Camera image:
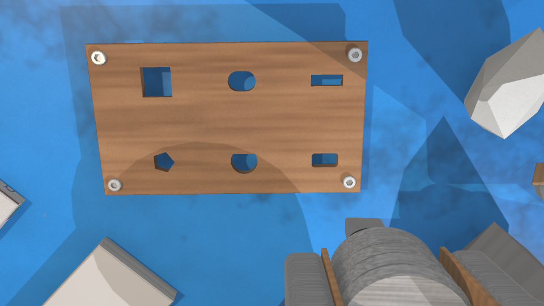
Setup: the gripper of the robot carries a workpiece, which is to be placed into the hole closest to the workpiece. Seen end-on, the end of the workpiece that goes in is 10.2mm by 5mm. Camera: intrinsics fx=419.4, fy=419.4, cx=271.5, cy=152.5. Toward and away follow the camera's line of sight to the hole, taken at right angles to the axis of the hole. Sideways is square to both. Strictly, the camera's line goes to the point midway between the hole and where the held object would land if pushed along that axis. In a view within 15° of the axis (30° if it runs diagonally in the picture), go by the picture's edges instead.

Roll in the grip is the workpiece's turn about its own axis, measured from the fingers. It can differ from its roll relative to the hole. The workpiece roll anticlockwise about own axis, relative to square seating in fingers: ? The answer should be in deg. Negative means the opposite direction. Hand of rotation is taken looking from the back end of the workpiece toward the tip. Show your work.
Across its tip, its midline runs from x=345, y=225 to x=379, y=226
Square in the fingers, that would run from x=345, y=225 to x=379, y=225
So it's rolled about 0°
Final answer: 0
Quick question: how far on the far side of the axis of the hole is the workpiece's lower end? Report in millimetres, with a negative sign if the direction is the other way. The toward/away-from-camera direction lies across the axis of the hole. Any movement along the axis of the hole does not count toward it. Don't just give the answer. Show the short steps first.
Tip at x=362, y=225, hole at x=324, y=160
Gap along the axis ≈ 66.9 mm
Pushed straight in, it lands at x=330, y=156
Its miss has a component of 1.1 px nearer to the camera
Scale that way ≈ 2.14 px/mm
Offset = 1.1 / 2.14 = 0.5 mm
Final answer: -0.5
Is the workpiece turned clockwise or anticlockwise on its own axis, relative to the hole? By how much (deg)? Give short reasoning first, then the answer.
Across its tip, its midline runs from x=345, y=225 to x=379, y=226
Matched to the hole, that would run from x=345, y=225 to x=379, y=226
So it's rolled about 0°
Final answer: 0°
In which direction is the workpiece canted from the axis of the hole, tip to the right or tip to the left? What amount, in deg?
right, 1°
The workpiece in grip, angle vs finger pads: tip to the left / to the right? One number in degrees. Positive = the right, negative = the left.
6
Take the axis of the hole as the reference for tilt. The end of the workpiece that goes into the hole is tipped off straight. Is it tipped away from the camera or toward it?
away
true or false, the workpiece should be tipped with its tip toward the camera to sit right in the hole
true
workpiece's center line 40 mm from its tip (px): x=387, y=286
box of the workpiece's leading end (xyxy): [345, 217, 380, 234]
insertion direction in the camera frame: [-0.01, -0.29, 0.96]
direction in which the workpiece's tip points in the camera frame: [0.09, -0.13, 0.99]
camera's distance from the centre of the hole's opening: 18.7 cm
